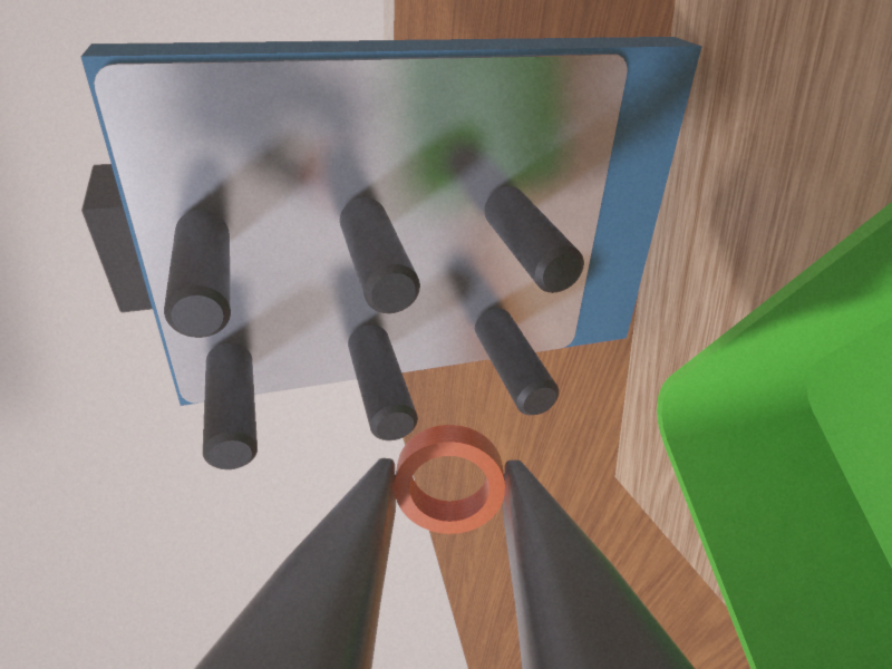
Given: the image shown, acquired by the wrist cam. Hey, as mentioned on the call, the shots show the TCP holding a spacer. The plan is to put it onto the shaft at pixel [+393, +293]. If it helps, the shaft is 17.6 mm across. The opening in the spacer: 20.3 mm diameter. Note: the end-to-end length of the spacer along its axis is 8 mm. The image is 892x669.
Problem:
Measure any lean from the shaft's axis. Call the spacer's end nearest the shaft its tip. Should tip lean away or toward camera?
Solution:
toward
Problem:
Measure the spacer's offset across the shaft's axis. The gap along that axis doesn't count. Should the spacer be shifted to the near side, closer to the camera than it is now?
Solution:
Yes
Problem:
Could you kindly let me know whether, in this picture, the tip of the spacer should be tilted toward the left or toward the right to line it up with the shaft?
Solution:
The tip should be tilted toward the left.
